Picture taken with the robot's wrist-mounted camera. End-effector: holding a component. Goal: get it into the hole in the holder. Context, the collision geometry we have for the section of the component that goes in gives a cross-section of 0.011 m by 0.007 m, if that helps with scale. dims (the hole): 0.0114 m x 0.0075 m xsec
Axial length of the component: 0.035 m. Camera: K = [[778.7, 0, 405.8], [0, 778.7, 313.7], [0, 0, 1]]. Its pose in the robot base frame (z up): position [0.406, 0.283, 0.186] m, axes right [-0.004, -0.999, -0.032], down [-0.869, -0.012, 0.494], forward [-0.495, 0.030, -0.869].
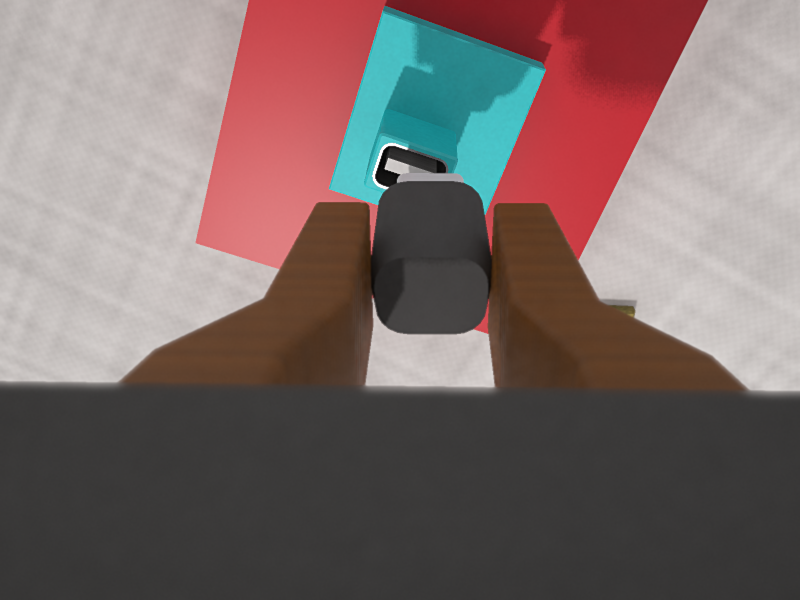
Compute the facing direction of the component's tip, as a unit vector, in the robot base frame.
[0.01, 0.01, -1.00]
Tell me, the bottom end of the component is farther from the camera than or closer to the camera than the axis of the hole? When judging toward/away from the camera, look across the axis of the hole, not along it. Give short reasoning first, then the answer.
Tip at (430, 192), hole at (410, 173)
Gap along the axis ≈ 6.1 mm
Pushed straight in, it lands at (430, 180)
Its miss has a component of 6.2 px farther from the camera
Scale that way ≈ 5.56 px/mm
Offset = 6.2 / 5.56 = 1.1 mm
=> Farther
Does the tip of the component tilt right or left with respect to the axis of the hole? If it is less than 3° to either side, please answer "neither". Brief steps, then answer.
Tip at (430, 192)
30 mm back along its center line: (430, 276)
If it were straight, that would be at (428, 274)
The difference has a component of 2.1 px right
At about 7.56 px/mm, that's 2.1 / 7.56 = 0.3 mm
Its back end leans asin(0.3 / 30) = 1° that way, so its tip points left
=> neither
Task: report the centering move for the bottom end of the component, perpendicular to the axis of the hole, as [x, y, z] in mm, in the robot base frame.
[1.2, 3.4, 0.0]
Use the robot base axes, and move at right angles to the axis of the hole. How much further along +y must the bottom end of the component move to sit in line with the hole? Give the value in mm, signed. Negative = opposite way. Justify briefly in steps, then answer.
Move right ≈ -3.5 mm, along [-0.04, -1.00, 0.00]
Move farther from the camera ≈ -1.1 mm, along [-1.00, 0.04, 0.00]
y: -3.5 × -1.0 + -1.1 × 0.04 = 3.5 mm
=> 3.5
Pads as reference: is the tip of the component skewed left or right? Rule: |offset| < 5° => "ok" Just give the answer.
ok
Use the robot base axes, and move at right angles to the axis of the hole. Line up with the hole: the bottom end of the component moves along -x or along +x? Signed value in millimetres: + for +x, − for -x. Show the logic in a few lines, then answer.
Move right ≈ -3.5 mm, along [-0.04, -1.00, 0.00]
Move farther from the camera ≈ -1.1 mm, along [-1.00, 0.04, 0.00]
x: -3.5 × -0.04 + -1.1 × -1.0 = 1.2 mm
=> 1.2
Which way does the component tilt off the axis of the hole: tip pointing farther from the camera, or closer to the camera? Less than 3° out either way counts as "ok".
ok
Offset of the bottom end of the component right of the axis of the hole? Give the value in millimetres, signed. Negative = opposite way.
3.5
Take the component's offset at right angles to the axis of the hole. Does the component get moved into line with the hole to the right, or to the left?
left
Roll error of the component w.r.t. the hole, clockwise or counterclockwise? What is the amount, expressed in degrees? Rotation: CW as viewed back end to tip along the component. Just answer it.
19° counterclockwise
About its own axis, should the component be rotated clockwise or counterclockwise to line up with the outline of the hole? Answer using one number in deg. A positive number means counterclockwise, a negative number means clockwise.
-19
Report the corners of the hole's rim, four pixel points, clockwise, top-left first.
(385, 142), (449, 163), (434, 202), (372, 182)
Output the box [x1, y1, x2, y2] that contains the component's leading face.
[396, 172, 463, 212]
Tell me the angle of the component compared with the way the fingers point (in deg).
1
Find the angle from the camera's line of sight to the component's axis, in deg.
21
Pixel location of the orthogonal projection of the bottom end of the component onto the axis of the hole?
(409, 185)
